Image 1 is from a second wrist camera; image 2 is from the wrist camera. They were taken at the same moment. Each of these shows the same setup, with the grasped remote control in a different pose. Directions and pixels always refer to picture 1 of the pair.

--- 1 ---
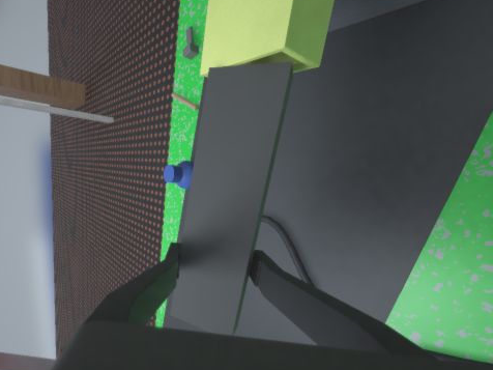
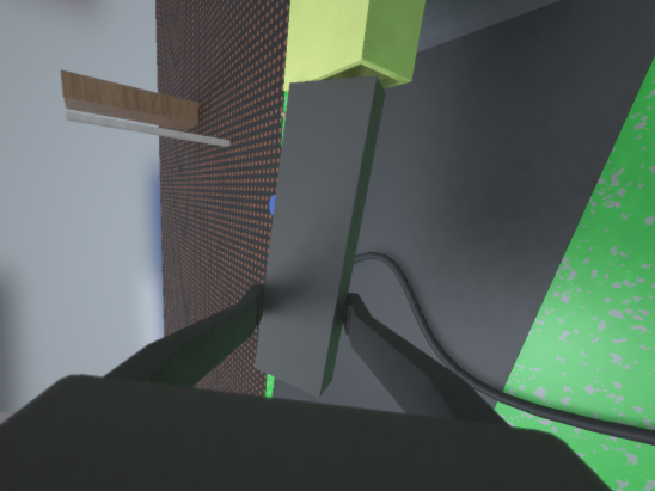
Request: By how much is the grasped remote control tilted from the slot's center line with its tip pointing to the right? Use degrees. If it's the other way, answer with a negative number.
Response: +2
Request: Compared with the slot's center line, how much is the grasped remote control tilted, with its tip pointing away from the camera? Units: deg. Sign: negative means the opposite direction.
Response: +3
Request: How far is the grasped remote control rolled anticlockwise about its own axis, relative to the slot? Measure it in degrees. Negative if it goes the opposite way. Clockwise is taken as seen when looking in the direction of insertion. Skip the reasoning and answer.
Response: -27
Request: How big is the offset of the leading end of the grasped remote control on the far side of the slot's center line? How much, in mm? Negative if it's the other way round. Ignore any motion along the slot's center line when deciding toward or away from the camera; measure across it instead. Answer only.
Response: -2.0
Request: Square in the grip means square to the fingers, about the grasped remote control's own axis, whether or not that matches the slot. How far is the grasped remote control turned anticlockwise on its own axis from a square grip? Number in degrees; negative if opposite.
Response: +24
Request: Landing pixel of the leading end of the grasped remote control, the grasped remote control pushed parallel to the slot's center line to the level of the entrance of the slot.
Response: (251, 69)

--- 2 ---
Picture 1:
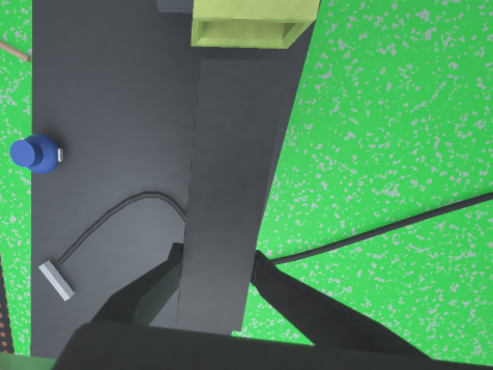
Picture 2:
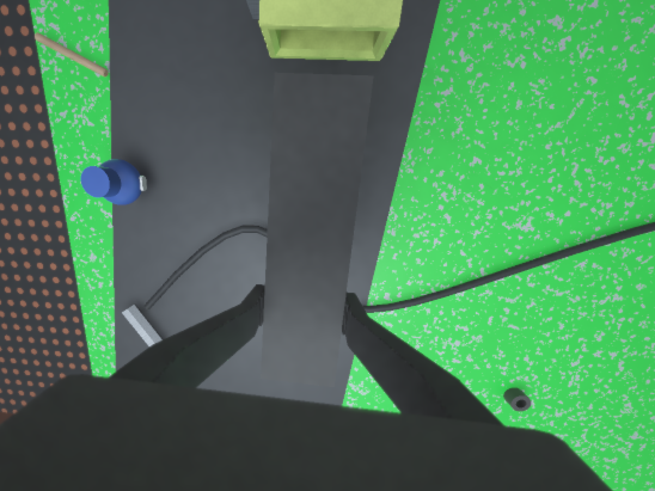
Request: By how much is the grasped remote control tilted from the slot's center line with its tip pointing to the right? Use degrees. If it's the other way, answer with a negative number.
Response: 0
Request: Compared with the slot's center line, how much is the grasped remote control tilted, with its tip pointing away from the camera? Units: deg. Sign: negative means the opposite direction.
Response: 0
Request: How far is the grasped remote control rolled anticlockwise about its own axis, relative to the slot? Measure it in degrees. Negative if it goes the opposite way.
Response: 0
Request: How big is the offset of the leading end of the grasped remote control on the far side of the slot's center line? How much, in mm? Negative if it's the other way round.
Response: 0.0
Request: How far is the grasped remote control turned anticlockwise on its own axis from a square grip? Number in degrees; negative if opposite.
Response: 0
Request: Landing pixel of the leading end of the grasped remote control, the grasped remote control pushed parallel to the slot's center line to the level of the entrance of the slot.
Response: (244, 34)
